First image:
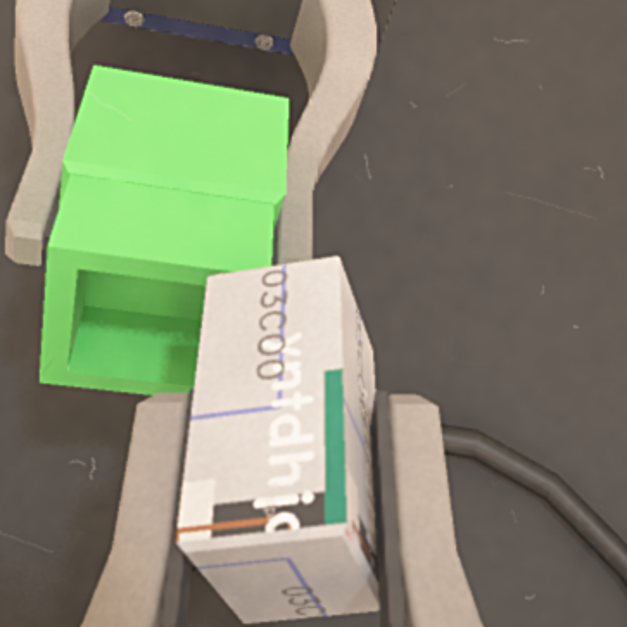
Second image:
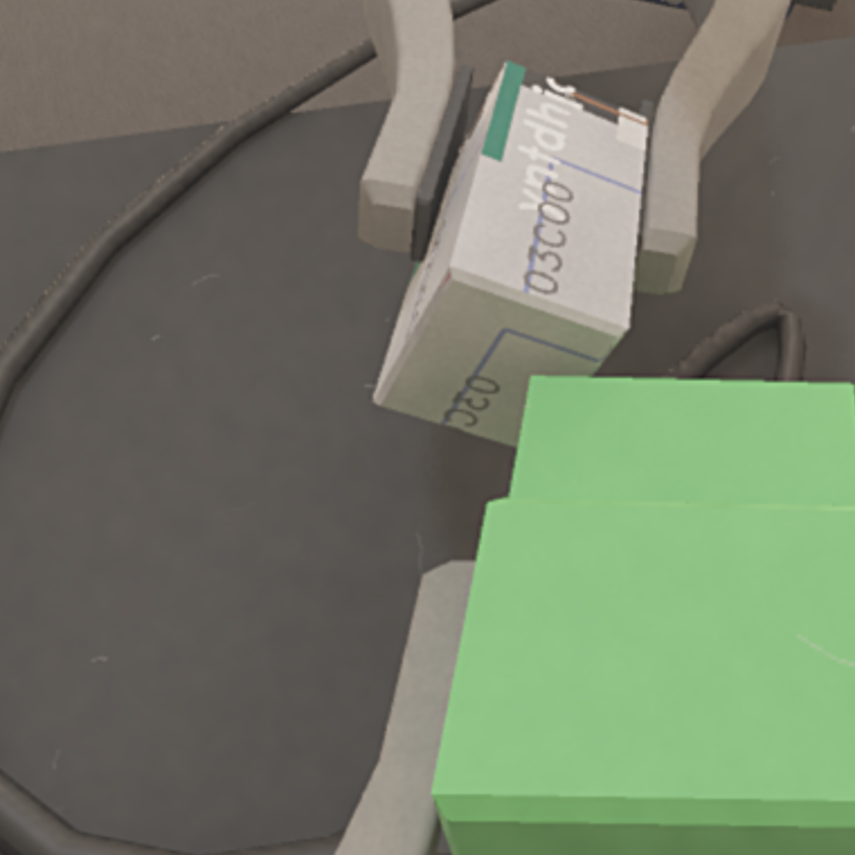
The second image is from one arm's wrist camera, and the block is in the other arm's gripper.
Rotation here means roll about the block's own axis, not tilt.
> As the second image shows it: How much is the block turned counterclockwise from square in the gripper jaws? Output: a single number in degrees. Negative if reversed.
-15

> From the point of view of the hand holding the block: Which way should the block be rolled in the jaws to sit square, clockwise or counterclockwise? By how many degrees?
Clockwise, 15°
